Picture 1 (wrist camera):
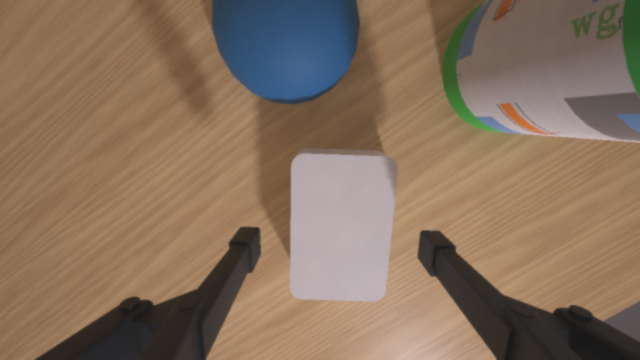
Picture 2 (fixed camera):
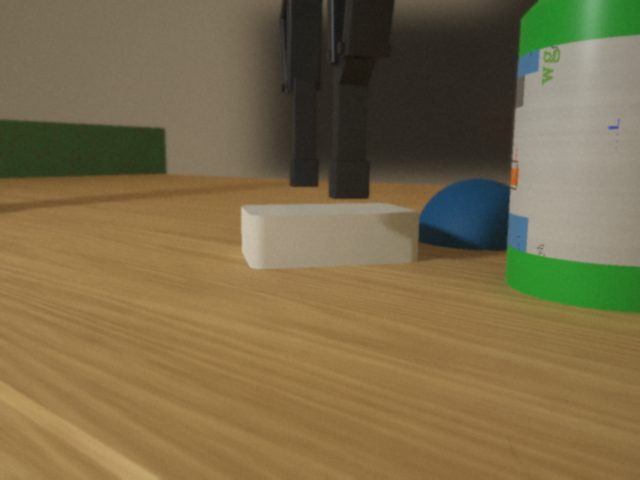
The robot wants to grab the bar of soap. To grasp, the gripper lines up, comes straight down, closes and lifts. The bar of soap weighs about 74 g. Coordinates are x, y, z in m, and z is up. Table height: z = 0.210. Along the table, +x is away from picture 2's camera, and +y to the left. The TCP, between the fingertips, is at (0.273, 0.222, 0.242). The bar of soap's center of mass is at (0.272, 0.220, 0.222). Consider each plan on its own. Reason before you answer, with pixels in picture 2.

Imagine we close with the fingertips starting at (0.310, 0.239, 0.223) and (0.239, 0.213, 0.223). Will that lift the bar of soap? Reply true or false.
Open fingertips: (292, 220) and (343, 240)
Their height above the table: 0.013 m
Way in: clear.
The fingers overlap it by 0.010 m from their tips.
Width at the pads: 0.052 m
Once gripped, the pads press on it about 5° from head-on.
Weight: about 74 g
Center of mass: (326, 232), 0.005 m horizontally from the middle of where it's gripped
The pads can hold that.
Answer: true

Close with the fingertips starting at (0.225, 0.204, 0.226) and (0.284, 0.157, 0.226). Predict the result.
Open fingertips: (369, 237) and (450, 220)
Their height above the table: 0.016 m
Way in: clear.
The fingers overlap it by 0.007 m from their tips.
They meet a corner or a slope.
That's too steep for friction to hold.
Answer: It slips out as the fingers close.

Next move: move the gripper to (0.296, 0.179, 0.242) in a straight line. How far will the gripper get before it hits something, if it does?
Path of the gripper's tip: (322, 191) to (404, 188)
Height above the table: 0.032 m to 0.032 m
Nothing is in the way.
Answer: All the way

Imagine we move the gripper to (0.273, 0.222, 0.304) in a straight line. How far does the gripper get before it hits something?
Path of the gripper's tip: (322, 191) to (323, 57)
Height above the table: 0.032 m to 0.094 m
Nothing is in the way.
Answer: All the way

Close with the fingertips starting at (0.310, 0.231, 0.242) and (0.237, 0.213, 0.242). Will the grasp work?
Open fingertips: (305, 186) and (345, 197)
Their height above the table: 0.032 m
Way in: clear.
Between the pads: nothing. They close 0.008 m short of it.
Answer: No.

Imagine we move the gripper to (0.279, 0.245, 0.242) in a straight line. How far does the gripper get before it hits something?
Path of the gripper's tip: (322, 191) to (277, 190)
Height above the table: 0.032 m to 0.032 m
Nothing is in the way.
Answer: All the way
